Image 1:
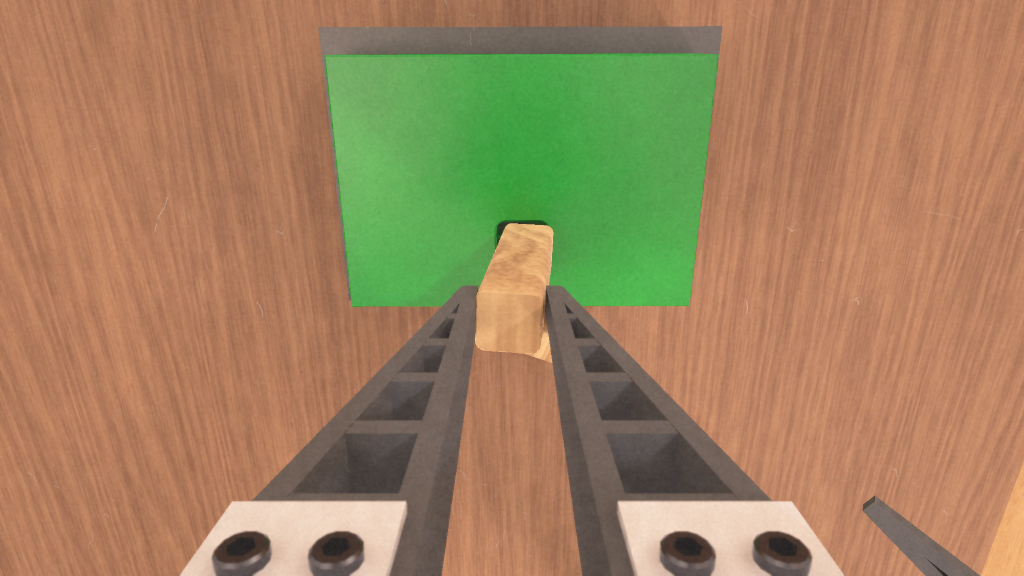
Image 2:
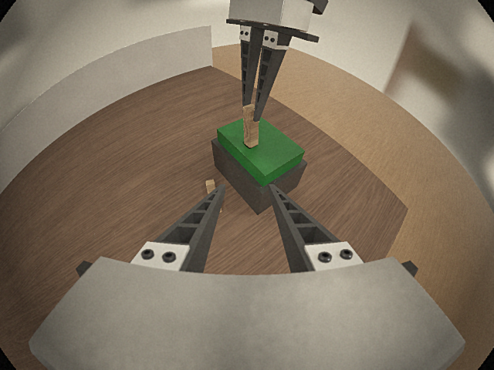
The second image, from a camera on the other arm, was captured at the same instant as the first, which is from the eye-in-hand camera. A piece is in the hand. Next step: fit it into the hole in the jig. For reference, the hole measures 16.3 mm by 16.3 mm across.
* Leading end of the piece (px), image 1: (528, 247)
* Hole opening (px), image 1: (522, 246)
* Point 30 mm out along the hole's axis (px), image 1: (523, 279)
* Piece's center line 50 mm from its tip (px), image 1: (511, 309)
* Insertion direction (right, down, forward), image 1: [0.00, -0.37, 0.93]
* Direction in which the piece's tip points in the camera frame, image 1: [0.10, -0.37, 0.92]
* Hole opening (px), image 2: (250, 143)
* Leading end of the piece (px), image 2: (251, 143)
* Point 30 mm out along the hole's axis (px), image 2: (251, 126)
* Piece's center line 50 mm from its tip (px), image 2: (250, 112)
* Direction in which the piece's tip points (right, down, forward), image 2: [0.02, 0.63, 0.78]
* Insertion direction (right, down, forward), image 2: [-0.04, 0.56, 0.83]
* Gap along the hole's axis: 0.9 mm
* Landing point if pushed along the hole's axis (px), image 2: (251, 144)
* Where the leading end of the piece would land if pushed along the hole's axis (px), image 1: (528, 246)
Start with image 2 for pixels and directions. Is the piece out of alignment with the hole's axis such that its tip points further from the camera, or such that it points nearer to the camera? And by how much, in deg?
Nearer, 5°
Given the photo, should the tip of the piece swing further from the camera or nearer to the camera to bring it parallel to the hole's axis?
Further
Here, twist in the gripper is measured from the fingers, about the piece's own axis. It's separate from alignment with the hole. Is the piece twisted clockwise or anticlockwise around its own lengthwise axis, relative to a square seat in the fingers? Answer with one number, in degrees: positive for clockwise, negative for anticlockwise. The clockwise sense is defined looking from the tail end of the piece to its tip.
2
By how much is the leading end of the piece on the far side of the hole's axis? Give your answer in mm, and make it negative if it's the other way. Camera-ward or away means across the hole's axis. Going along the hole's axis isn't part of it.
-1.4
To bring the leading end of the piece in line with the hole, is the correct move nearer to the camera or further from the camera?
Further
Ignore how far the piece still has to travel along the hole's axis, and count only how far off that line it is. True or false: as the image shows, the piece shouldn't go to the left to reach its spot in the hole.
False
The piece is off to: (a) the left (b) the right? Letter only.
b
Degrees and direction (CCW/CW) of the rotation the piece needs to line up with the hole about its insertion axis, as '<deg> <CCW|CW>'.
2 CCW
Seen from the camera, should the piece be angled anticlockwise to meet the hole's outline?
Yes
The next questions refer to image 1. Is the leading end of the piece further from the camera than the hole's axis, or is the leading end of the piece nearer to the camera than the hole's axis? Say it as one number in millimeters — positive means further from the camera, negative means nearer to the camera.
0.1
